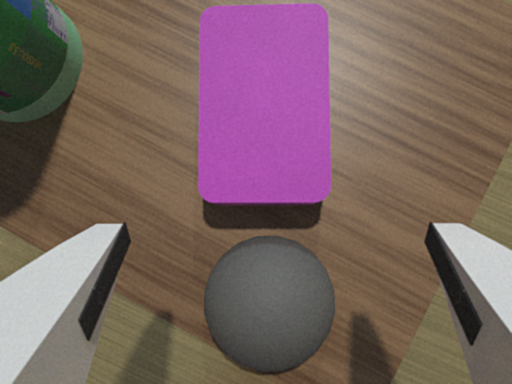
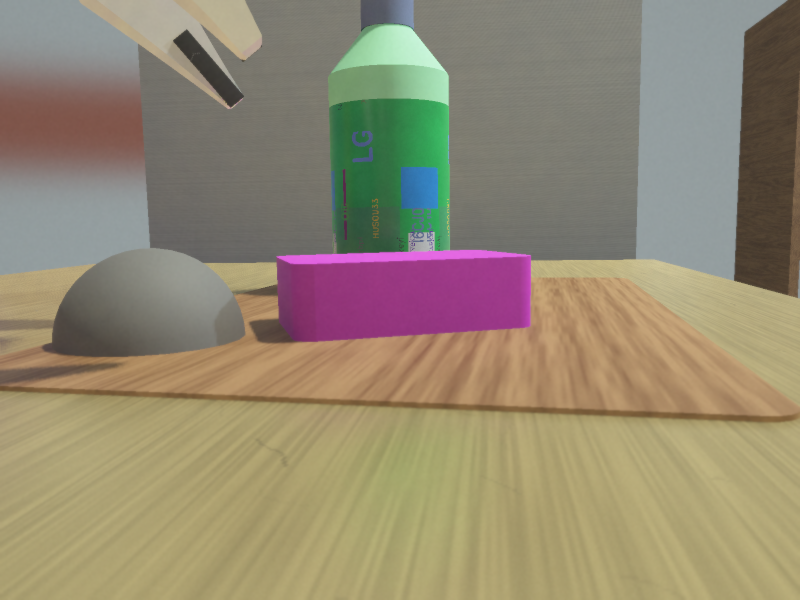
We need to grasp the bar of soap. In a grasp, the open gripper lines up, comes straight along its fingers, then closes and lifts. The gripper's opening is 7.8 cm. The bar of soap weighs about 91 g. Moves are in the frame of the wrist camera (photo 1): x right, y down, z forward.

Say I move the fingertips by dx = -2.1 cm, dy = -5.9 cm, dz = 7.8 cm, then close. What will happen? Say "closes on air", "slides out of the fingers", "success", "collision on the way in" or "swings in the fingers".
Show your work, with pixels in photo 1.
Open fingertips: (136, 86) and (307, 83)
Their height above the table: 1.1 cm
Way in: a finger hits the bar of soap at (311, 107).
Answer: collision on the way in
